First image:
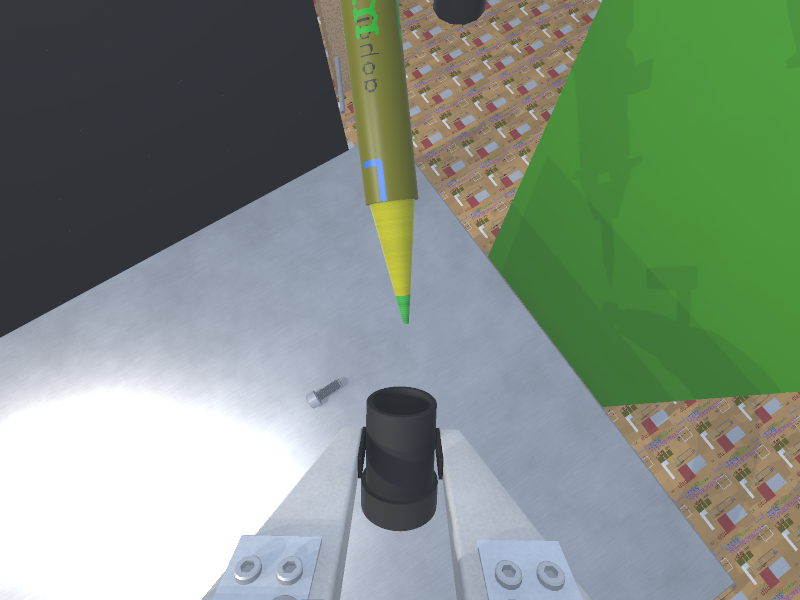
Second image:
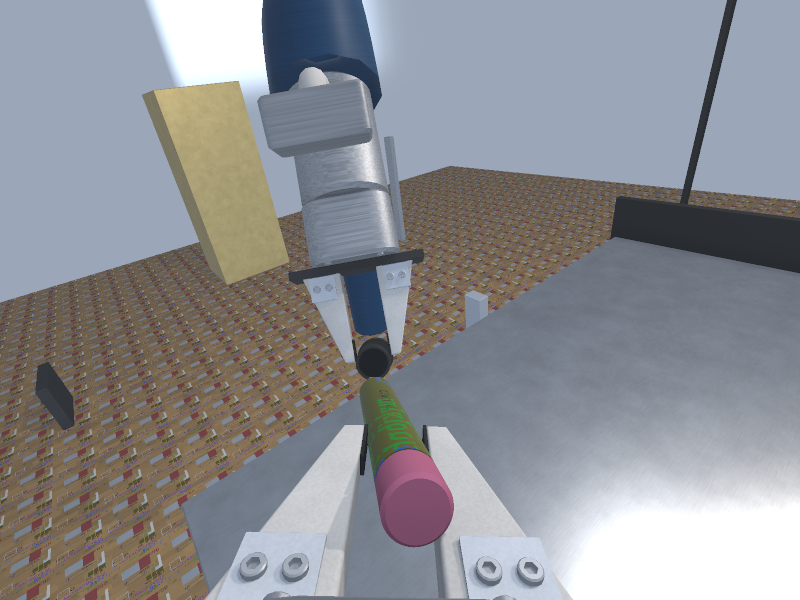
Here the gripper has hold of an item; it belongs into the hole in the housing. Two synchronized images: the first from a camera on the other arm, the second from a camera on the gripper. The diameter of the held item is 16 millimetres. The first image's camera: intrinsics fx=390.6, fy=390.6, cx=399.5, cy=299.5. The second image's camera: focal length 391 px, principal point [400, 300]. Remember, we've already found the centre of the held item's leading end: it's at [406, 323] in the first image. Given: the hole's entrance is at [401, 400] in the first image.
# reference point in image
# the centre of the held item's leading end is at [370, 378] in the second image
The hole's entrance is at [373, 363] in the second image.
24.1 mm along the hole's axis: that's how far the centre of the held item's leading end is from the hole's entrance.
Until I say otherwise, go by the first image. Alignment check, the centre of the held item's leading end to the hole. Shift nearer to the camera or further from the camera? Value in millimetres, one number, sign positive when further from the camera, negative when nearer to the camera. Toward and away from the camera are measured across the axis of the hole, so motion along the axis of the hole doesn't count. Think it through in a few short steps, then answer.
Leading end at [406, 323], hole at [401, 400]
Gap along the axis ≈ 24.1 mm
Pushed straight in, it lands at [404, 394]
Its miss has a component of 6.4 px further from the camera
Scale that way ≈ 1.36 px/mm
Offset = 6.4 / 1.36 = 4.7 mm
Answer: -4.7
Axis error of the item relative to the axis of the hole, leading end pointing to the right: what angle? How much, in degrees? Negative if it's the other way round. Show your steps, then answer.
Leading end at [406, 323]
50 mm back along its center line: [387, 160]
If it were straight, that would be at [411, 158]
The difference has a component of 23.6 px to the left
At about 3.4 px/mm, that's 23.6 / 3.4 = 6.9 mm
Its tail end leans asin(6.9 / 50) = 8° that way, so its leading end points to the right
Answer: 8
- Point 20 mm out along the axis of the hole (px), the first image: [403, 340]
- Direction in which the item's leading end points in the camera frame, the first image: [0.11, 0.98, 0.18]
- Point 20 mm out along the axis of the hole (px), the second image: [370, 368]
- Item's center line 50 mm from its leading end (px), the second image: [378, 399]
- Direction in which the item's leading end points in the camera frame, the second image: [-0.14, 0.01, 0.99]
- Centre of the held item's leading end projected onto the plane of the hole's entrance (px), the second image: [373, 370]
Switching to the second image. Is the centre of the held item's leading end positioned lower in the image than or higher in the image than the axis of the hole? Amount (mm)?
Lower, 4.8 mm
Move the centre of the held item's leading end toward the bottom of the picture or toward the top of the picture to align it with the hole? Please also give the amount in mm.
Up, 4.8 mm
